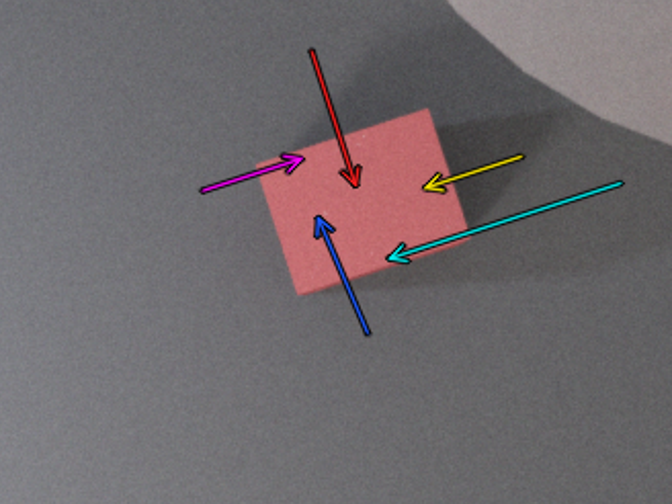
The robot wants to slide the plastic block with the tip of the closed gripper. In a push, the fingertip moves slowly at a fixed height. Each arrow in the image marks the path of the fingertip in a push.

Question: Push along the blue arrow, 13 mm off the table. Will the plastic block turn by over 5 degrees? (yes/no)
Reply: yes
